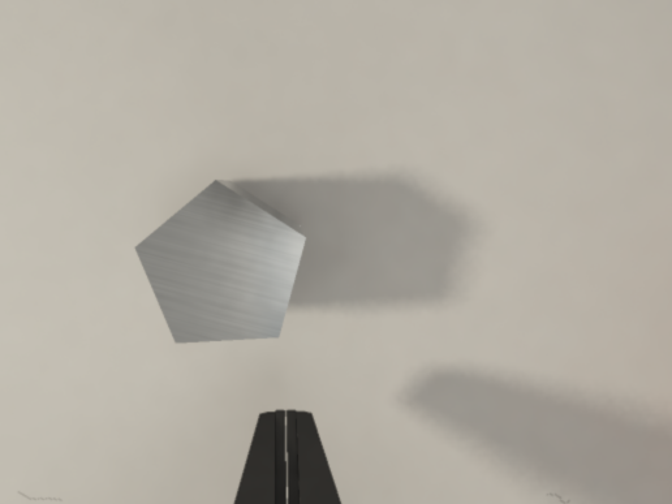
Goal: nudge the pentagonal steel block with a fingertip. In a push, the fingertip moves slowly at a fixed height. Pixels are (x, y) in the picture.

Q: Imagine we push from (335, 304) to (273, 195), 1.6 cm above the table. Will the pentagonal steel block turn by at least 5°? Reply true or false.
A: true
